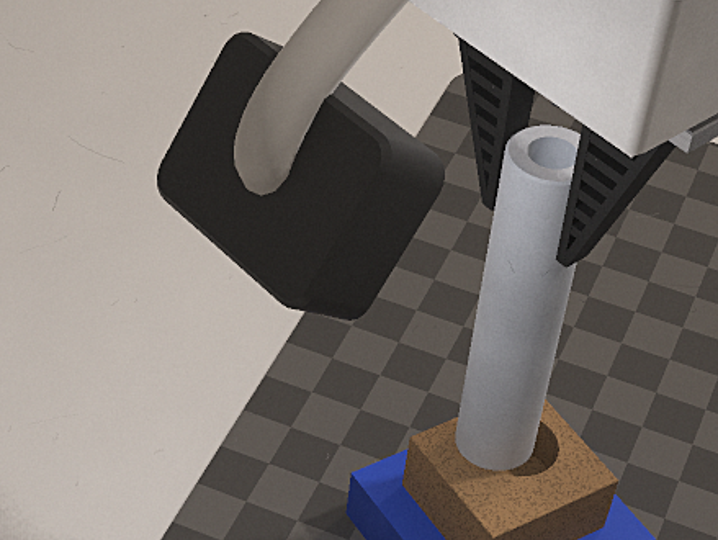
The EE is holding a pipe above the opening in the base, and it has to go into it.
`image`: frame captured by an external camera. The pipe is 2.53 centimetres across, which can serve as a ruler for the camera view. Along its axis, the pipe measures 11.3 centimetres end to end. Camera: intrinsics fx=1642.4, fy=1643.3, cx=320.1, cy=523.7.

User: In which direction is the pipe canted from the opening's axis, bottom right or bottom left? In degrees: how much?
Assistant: Right, 1°
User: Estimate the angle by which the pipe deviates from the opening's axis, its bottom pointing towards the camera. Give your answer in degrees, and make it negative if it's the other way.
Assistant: 1
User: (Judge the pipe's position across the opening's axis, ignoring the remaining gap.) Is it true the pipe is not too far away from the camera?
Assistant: Yes
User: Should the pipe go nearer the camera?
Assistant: No
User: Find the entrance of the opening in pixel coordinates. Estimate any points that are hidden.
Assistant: (517, 444)
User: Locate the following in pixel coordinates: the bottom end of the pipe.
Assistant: (494, 440)
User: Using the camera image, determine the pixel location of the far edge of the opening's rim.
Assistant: (523, 414)
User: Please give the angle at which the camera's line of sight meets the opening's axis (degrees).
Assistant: 43°
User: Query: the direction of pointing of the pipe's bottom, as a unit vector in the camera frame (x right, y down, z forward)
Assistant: [-0.06, 0.64, 0.77]
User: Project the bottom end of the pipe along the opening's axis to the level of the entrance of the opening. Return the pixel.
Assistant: (493, 443)
